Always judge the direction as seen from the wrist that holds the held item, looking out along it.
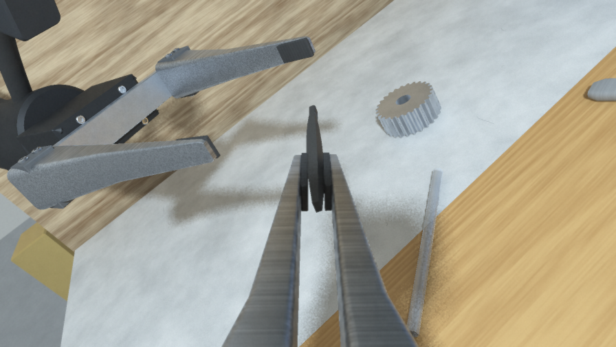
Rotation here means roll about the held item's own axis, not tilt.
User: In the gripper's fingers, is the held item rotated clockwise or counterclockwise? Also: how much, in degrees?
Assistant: counterclockwise, 19°
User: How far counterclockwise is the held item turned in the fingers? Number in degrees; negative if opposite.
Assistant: 19
